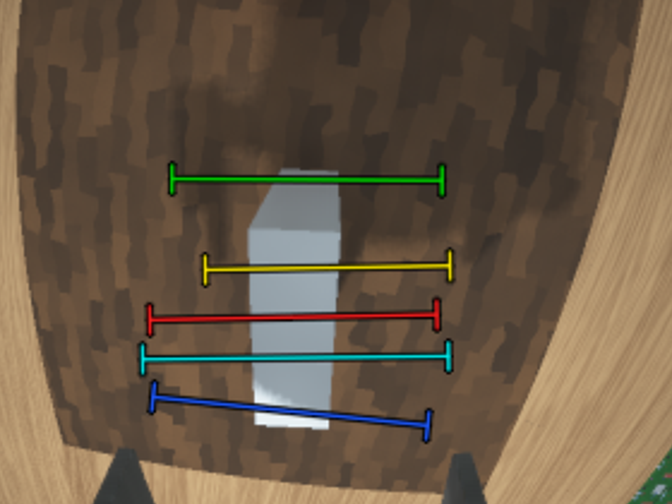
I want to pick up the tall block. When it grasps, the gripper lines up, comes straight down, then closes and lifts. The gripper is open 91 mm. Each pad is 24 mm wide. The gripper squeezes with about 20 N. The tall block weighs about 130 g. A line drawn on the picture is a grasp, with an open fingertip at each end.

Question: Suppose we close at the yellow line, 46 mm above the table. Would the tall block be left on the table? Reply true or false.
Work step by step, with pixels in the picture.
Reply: Open fingertips: [205, 269] and [450, 265]
Way in: clear.
The fingers overlap it by 40 mm from their tips.
Width at the pads: 29 mm
Once gripped, the pads press on it head-on.
Weight: about 130 g
Center of mass: [301, 281], 7 mm horizontally from the middle of where it's gripped
The pads can hold that.
Answer: false
